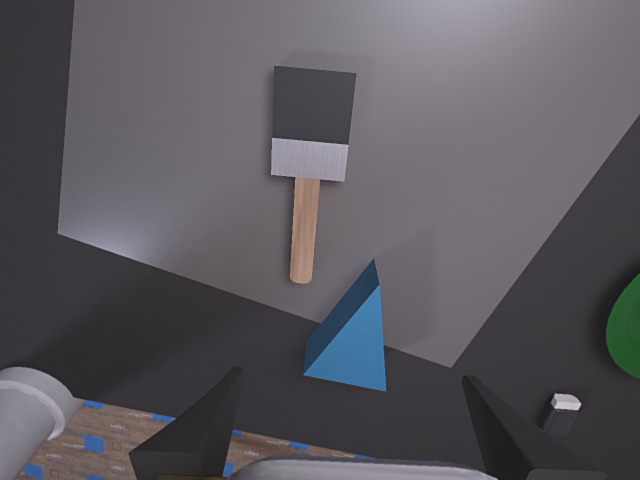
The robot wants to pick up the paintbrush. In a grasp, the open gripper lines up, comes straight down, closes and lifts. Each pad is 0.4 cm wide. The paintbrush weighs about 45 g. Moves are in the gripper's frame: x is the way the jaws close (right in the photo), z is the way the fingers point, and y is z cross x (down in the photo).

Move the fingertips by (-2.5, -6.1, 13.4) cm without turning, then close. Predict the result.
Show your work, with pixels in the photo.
Open fingertips: (246, 153) and (376, 156)
Their height above the table: 2.1 cm
Way in: clear.
Between the pads: nothing. They close 0.8 cm short of it.
Answer: The fingers miss it, and close on air.

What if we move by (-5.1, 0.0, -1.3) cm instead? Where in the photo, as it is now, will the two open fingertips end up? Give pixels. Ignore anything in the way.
(101, 392) and (334, 401)

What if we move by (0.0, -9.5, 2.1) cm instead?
(236, 120) and (493, 124)

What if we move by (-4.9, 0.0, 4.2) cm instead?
(170, 305) and (339, 311)

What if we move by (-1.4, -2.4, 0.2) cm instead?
(205, 318) and (436, 326)

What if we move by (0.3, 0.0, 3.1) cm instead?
(266, 322) and (448, 328)

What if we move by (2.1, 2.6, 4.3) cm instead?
(304, 348) and (467, 354)

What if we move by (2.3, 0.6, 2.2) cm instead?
(304, 346) and (494, 352)
